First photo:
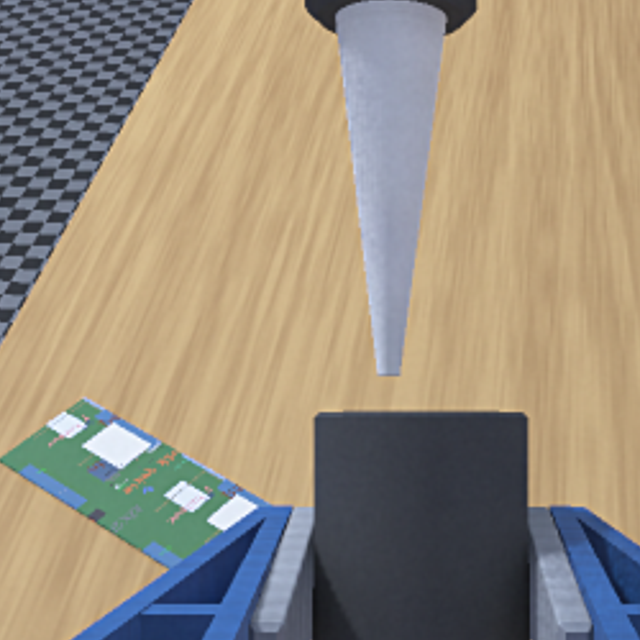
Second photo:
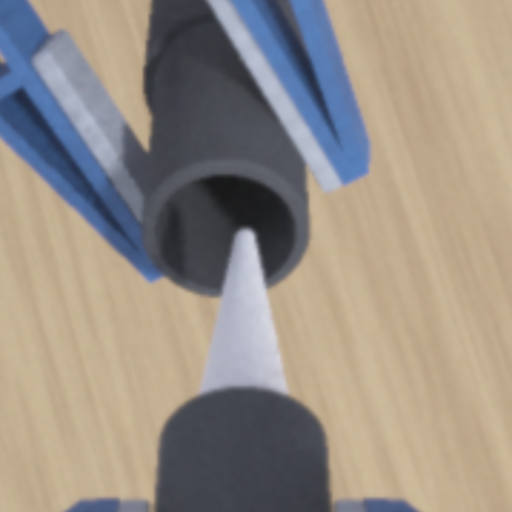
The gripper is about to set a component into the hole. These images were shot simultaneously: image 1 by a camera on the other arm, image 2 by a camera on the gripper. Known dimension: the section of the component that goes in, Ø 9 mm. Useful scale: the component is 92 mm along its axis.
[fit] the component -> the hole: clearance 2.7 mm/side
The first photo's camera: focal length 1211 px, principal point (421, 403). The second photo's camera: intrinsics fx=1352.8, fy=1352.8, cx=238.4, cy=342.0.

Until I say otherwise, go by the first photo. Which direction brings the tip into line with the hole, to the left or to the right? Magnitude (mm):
right, 2.6 mm
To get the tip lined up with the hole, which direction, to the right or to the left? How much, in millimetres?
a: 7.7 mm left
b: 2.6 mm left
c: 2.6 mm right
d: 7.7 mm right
c
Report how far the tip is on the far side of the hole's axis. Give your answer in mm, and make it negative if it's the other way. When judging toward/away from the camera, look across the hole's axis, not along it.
-0.5
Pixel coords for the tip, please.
(388, 375)
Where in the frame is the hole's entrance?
(421, 413)
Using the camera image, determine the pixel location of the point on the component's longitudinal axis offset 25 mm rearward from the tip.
(390, 66)
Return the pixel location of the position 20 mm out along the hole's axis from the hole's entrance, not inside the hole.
(421, 166)
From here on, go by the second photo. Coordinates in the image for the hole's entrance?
(225, 234)
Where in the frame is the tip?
(244, 237)
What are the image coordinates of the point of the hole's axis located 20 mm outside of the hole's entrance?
(223, 362)
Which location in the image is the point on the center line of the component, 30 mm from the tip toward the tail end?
(243, 449)
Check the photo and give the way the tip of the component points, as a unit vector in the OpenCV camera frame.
[0.01, -0.65, 0.76]
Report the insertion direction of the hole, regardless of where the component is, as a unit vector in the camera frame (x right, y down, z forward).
[0.00, -0.65, 0.76]
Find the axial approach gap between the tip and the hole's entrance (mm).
3.0 mm
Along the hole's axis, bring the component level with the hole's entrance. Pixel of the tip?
(244, 219)
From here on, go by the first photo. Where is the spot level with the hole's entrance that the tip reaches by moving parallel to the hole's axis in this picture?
(388, 412)
